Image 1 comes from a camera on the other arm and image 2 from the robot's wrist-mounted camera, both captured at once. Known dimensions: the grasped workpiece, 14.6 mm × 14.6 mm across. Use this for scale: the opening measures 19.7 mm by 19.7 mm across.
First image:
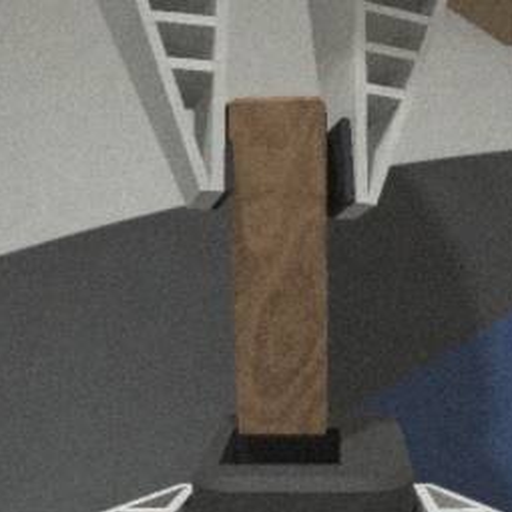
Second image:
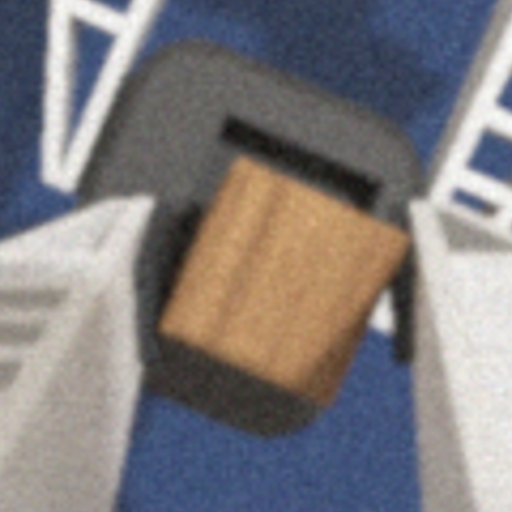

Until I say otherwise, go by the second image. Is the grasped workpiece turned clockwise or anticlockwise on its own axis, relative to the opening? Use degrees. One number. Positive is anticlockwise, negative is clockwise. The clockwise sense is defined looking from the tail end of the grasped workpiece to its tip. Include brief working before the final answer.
Across its tip, its midline runs from [229, 319] to [277, 214]
Matched to the opening, that would run from [230, 319] to [276, 214]
So it's rolled about 1° clockwise
Final answer: -1
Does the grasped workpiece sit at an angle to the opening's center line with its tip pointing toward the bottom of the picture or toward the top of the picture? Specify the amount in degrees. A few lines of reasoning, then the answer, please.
Tip at [253, 267]
50 mm back along its center line: [281, 281]
If it were straight, that would be at [274, 294]
The difference has a component of 13.1 px toward the top of the picture
At about 12.46 px/mm, that's 13.1 / 12.46 = 1.1 mm
Its tail end leans asin(1.1 / 50) = 1° that way, so its tip points toward the bottom of the picture
Final answer: 1° down
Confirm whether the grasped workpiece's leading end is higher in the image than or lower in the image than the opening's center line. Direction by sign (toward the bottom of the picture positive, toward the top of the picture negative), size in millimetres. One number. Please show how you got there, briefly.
Tip at [253, 267], opening at [271, 227]
Gap along the axis ≈ 2.2 mm
Pushed straight in, it lands at [252, 266]
Its miss has a component of 39.0 px toward the bottom of the picture
Scale that way ≈ 8.77 px/mm
Offset = 39.0 / 8.77 = 4.4 mm
Final answer: +4.4
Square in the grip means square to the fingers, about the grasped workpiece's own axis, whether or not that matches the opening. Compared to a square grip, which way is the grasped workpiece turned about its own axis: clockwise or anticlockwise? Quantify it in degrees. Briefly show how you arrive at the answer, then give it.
Across its tip, its midline runs from [229, 319] to [277, 214]
Square in the fingers, that would run from [253, 324] to [253, 209]
So it's rolled about 25° clockwise
Final answer: 25° clockwise
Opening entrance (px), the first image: [282, 444]
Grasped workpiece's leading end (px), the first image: [285, 424]
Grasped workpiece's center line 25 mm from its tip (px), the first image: [282, 283]
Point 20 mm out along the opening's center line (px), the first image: [280, 330]
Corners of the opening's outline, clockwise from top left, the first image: [233, 427], [339, 427], [340, 464], [217, 465]
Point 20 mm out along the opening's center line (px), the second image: [280, 230]
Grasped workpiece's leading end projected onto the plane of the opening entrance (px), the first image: [285, 435]
